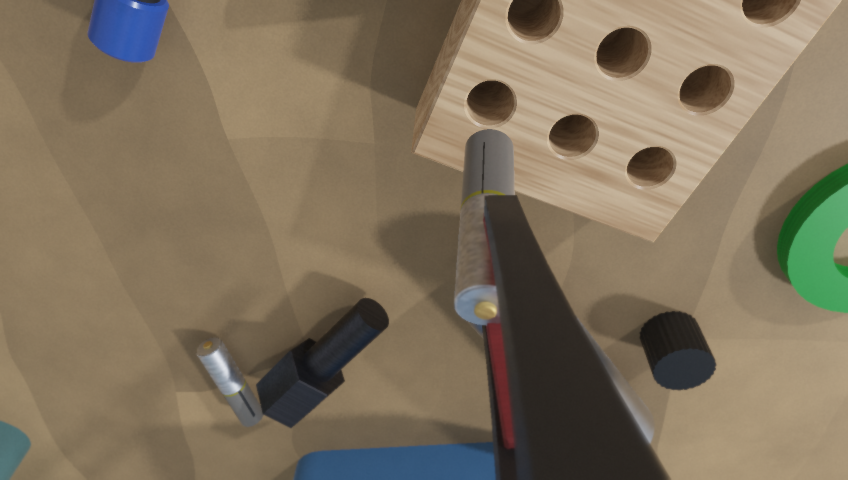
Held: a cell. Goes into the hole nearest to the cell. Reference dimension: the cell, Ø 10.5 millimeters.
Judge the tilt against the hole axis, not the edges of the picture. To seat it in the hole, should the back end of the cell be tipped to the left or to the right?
right
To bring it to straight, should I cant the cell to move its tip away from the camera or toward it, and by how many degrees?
Tip away from the camera, 9°
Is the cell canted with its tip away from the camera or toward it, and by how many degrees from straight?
Tip toward the camera, 9°
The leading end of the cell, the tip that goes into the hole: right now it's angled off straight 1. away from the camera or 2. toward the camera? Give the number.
2
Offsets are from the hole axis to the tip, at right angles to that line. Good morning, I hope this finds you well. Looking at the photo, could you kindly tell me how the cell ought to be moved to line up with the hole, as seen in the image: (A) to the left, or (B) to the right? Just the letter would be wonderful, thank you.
B
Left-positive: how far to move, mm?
-1.5 mm
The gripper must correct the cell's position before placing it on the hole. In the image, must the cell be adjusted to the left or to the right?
To the right
